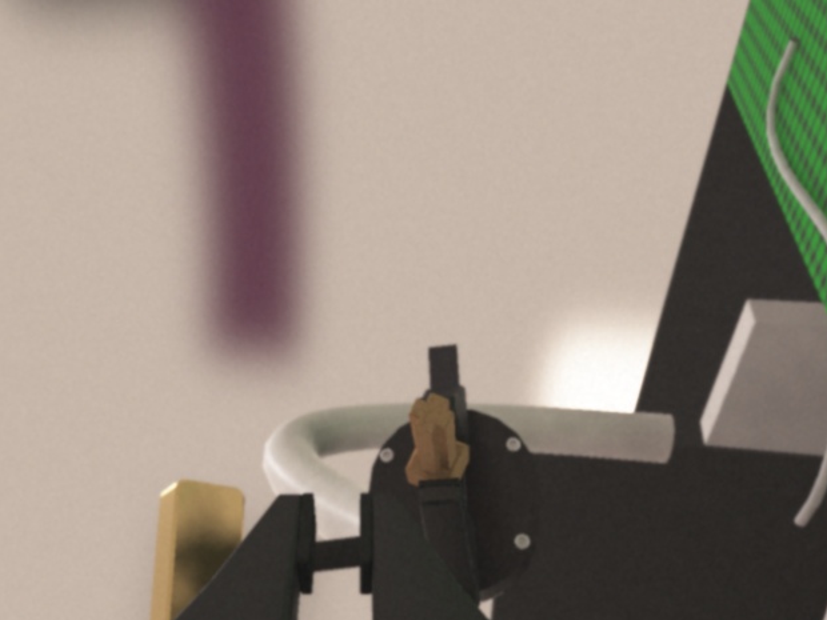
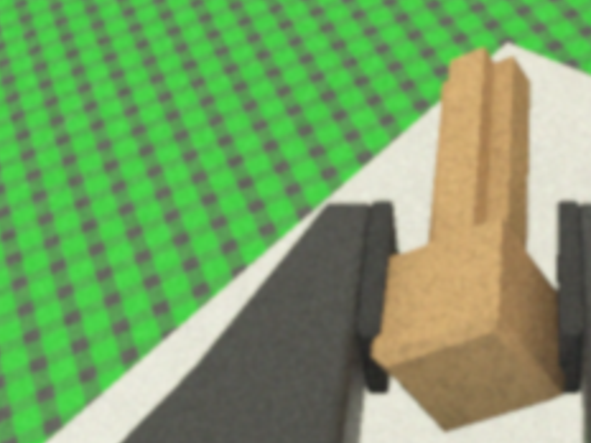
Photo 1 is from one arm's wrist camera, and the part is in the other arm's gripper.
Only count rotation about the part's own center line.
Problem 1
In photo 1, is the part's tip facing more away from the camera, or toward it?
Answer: Toward
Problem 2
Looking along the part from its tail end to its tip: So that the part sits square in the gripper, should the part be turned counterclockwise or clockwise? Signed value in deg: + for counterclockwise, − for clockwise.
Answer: -27.2
